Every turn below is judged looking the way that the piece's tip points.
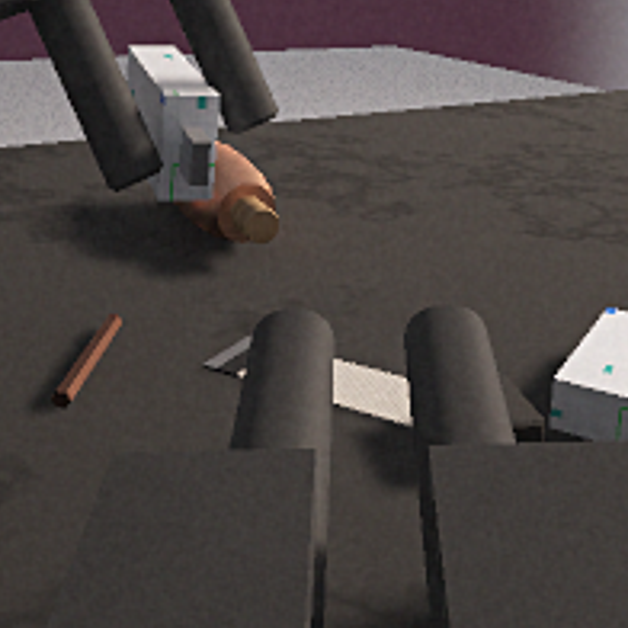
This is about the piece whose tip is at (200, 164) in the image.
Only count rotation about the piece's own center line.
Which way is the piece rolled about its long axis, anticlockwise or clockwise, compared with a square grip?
Anticlockwise
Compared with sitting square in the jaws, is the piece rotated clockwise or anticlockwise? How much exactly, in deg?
21.0° anticlockwise
